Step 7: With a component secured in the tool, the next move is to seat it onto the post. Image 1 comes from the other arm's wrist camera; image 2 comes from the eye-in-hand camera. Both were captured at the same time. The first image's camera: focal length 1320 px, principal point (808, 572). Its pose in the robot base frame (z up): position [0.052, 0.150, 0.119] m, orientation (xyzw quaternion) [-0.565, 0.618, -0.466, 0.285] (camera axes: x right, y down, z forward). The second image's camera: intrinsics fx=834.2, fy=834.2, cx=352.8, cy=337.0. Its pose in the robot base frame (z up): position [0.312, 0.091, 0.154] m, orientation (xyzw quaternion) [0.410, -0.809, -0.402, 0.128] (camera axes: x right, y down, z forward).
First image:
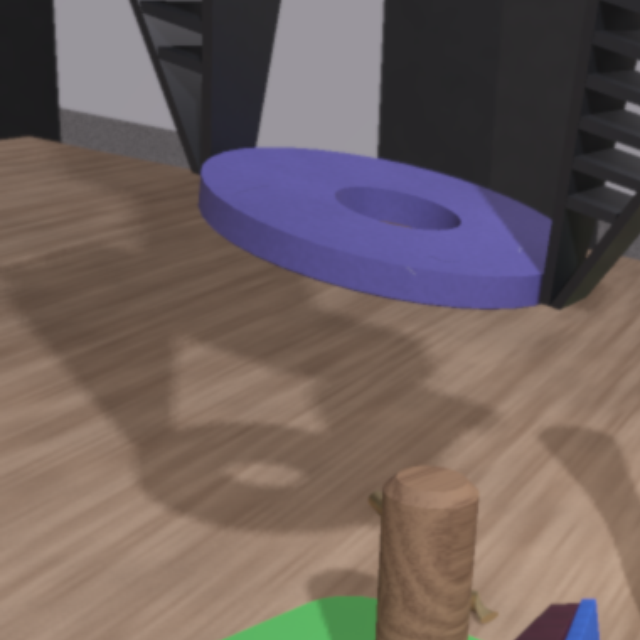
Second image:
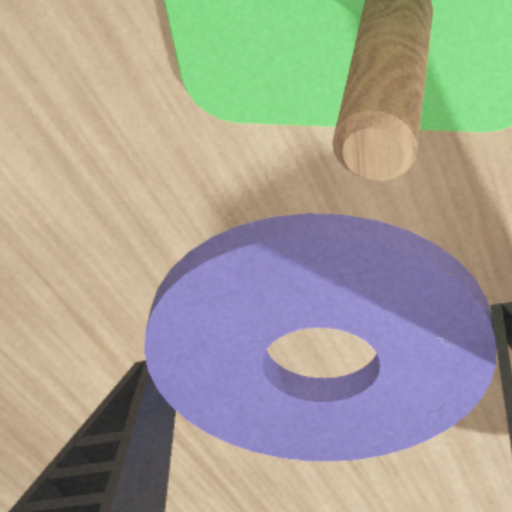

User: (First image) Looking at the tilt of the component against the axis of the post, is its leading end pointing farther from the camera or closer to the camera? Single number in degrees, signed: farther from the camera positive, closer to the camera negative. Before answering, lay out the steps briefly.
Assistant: If it were straight, the component would be seen about 78° from end-on
It's seen about 73° from end-on
Its rear end leans 78 - 73 = 5° closer to the camera, so its leading end points farther from the camera
Answer: 5

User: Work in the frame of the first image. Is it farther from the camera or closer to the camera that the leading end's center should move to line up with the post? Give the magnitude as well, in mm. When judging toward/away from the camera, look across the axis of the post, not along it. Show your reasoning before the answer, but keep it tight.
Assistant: The first image: leading end at (394, 240), post at (432, 478)
The second image: leading end at (322, 342), post at (373, 154)
Let g be the gap along the axis, d the offset away from the first image's camera, and s the offset to the right in the first image
s ≈ -7.3 mm
In the first image it looks 33.1 mm out along the axis: 0.93 g + 0.37 d + 0.01 s = 33.1
In the second image it looks 28.2 mm out along the axis: 0.61 g - 0.52 d - 0.6 s = 28.2
Solving: g = 36.7 mm, d = -2.7 mm
Answer: 2.7 mm farther

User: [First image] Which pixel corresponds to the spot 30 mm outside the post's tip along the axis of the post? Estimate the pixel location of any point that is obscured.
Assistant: (444, 289)

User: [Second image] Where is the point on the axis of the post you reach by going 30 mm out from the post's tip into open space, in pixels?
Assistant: (351, 279)

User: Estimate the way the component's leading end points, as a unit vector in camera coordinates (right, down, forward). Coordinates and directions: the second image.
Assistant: [0.00, -0.75, 0.66]

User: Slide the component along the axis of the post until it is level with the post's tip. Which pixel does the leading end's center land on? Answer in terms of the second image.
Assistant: (352, 184)

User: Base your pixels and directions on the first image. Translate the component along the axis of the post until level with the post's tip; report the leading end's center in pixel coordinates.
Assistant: (382, 481)
